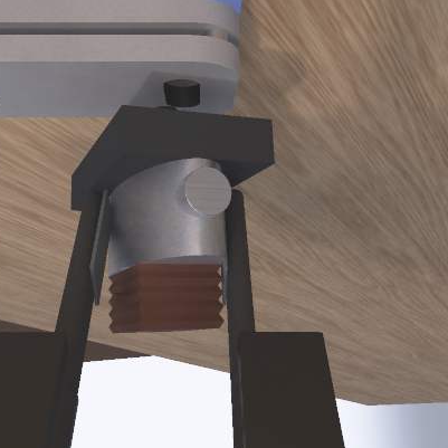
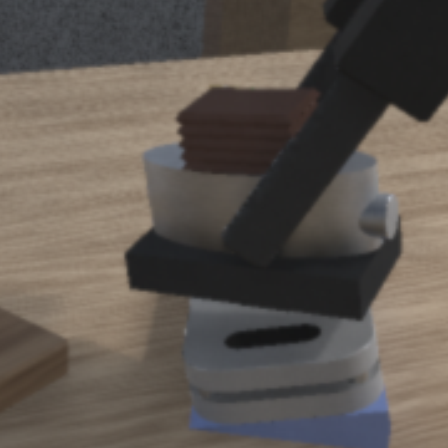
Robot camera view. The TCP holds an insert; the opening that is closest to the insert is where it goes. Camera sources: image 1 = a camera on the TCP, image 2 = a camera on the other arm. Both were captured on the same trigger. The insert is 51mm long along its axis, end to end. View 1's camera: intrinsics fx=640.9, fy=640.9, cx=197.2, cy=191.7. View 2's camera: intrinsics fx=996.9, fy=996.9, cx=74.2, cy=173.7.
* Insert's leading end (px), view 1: (158, 117)
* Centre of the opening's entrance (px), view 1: (182, 94)
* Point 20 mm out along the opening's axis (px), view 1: (182, 173)
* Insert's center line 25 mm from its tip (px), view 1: (160, 217)
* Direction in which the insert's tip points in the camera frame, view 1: [-0.04, -0.97, 0.23]
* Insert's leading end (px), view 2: (267, 302)
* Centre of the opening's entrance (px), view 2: (272, 336)
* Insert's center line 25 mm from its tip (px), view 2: (258, 208)
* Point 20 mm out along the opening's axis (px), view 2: (257, 260)
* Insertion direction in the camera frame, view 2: [0.22, 0.93, 0.30]
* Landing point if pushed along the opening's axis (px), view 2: (271, 324)
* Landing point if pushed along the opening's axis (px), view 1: (158, 94)
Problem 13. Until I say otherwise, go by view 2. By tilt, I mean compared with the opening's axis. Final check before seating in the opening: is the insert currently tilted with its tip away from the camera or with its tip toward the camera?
It is tilted with its tip 2° away from the camera.
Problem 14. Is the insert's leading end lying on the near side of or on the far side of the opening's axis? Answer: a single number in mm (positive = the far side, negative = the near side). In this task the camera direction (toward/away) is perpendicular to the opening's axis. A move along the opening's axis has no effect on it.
5.9
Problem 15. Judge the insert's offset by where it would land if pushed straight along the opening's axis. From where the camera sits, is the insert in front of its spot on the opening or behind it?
behind
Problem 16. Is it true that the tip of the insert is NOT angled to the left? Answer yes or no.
no
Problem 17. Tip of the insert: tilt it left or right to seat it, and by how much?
Right by 4°
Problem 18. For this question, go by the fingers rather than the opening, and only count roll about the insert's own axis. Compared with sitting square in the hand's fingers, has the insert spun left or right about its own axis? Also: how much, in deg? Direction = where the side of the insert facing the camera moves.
21 degrees left
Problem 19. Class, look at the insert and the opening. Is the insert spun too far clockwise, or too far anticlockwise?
clockwise
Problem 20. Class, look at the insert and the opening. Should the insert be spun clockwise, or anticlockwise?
anticlockwise
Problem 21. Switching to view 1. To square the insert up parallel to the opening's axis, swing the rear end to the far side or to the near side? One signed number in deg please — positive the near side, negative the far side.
-4
